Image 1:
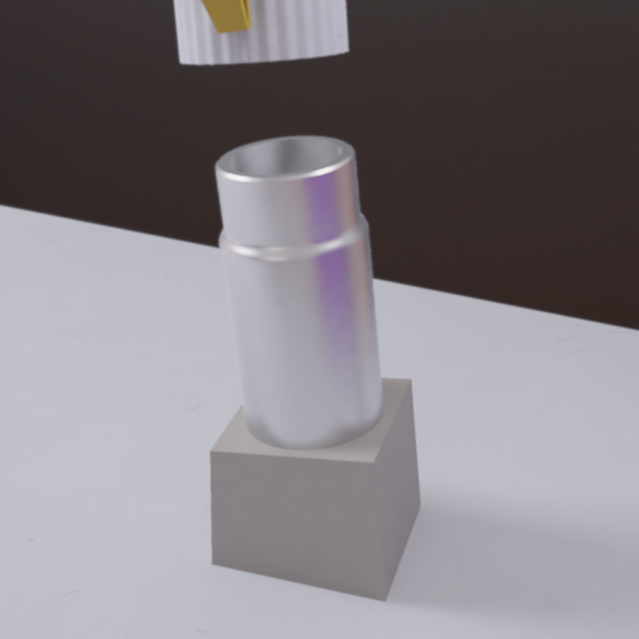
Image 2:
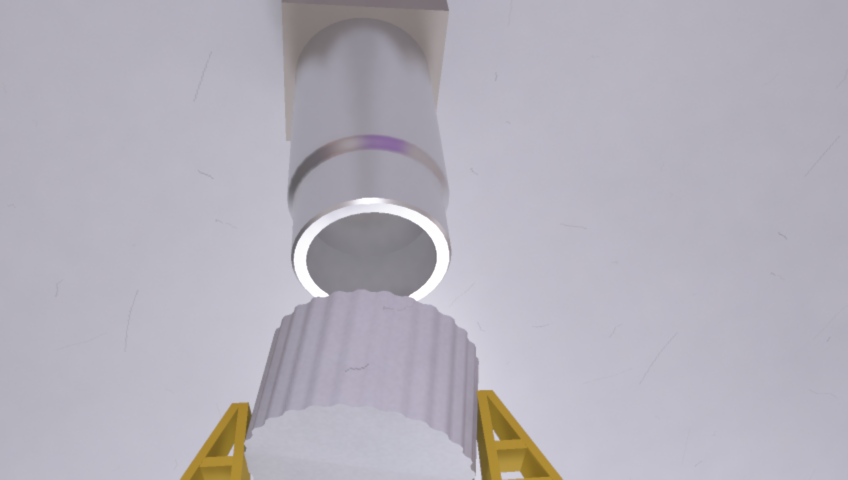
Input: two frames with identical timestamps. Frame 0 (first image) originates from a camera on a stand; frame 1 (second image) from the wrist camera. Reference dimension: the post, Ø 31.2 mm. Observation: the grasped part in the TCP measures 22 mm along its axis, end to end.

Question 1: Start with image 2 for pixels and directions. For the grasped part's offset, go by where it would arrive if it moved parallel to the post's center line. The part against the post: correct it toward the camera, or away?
toward the camera

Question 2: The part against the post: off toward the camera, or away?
away

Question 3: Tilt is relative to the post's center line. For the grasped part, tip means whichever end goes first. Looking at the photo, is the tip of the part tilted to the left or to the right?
To the right.
